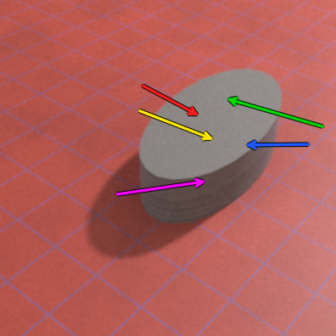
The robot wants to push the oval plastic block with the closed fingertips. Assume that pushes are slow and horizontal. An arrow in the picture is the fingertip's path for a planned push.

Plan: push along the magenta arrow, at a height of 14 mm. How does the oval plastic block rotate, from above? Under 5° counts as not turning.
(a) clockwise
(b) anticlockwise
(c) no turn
b
